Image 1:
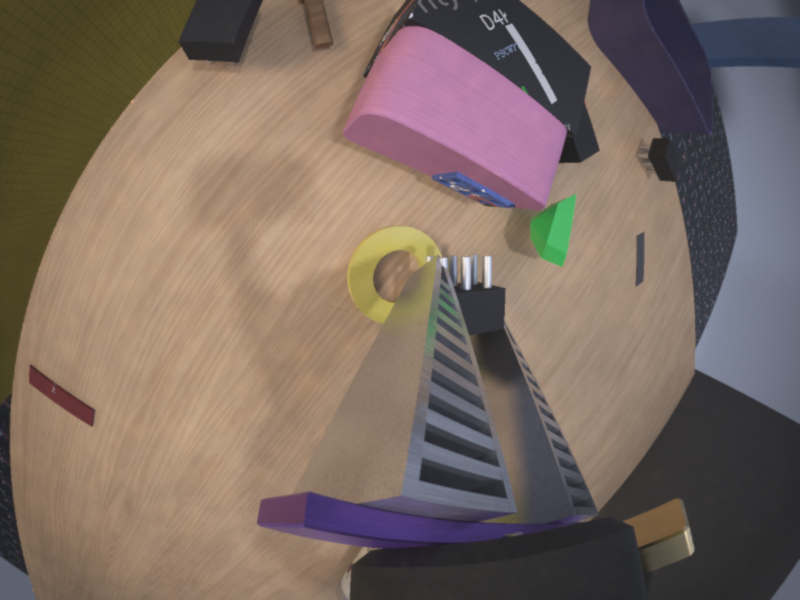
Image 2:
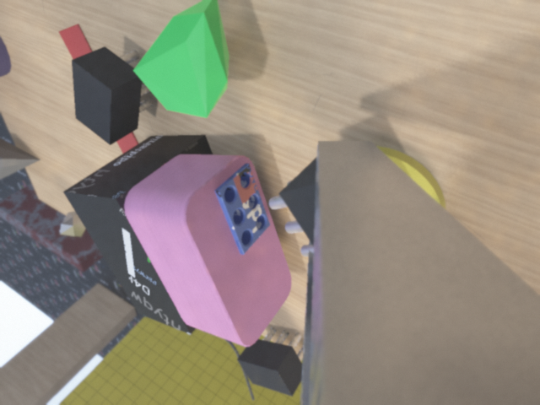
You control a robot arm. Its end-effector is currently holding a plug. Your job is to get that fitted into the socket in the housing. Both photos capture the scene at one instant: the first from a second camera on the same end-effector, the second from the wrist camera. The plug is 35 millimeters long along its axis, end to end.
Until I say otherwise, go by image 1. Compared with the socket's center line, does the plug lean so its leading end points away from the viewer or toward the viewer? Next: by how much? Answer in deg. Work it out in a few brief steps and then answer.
If it were straight, the plug would be seen about 88° from end-on
It's seen about 94° from end-on
Its tail end leans 94 - 88 = 6° away from the viewer, so its leading end points toward the viewer
Answer: toward, 6°

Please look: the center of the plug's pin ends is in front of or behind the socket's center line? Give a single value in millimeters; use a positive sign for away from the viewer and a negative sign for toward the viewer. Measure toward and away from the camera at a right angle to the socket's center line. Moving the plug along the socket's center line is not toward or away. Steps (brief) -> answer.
Image 1: leading end at (458, 256), socket at (472, 193)
Image 2: leading end at (298, 218), socket at (246, 209)
Let g be the gap along the axis, d the offset away from image 1's camera, and s the offset to the right in image 1
s ≈ 3.9 mm
In image 1 it looks 29.7 mm out along the axis: 0.97 g + 0.23 d = 29.7
In image 2 it looks 1.2 mm across the axis (down is positive): -0.95 d - 0.32 s = 1.2
Solving: g = 31.2 mm, d = -2.6 mm
Answer: -2.6

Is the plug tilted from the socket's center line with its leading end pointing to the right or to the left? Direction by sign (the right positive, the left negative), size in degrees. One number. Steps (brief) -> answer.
Leading end at (458, 256)
20 mm back along its center line: (458, 298)
If it were straight, that would be at (444, 296)
The difference has a component of 14.7 px to the right
At about 2.1 px/mm, that's 14.7 / 2.1 = 7.0 mm
Its tail end leans asin(7.0 / 20) = 20° that way, so its leading end points to the left
Answer: -20

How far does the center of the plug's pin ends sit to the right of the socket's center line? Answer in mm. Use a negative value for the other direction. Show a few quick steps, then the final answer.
Leading end at (458, 256), socket at (472, 193)
Gap along the axis ≈ 31.1 mm
Pushed straight in, it lands at (480, 195)
Its miss has a component of 8.2 px to the right
Scale that way ≈ 2.1 px/mm
Offset = 8.2 / 2.1 = 3.9 mm
Answer: +3.9

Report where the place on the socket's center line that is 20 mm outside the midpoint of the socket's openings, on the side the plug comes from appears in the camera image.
(459, 231)

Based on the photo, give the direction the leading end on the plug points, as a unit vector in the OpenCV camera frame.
[-0.02, -0.98, -0.20]

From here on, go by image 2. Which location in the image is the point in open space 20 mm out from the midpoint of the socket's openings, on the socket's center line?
(282, 213)

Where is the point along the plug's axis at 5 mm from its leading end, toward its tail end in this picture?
(306, 217)

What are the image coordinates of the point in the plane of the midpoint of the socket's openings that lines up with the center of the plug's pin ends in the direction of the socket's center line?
(240, 211)

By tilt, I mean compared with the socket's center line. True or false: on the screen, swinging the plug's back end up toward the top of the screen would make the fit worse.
True

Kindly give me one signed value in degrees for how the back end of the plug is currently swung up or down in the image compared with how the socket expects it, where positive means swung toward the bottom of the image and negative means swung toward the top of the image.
-11°

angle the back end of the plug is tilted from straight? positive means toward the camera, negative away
+18°
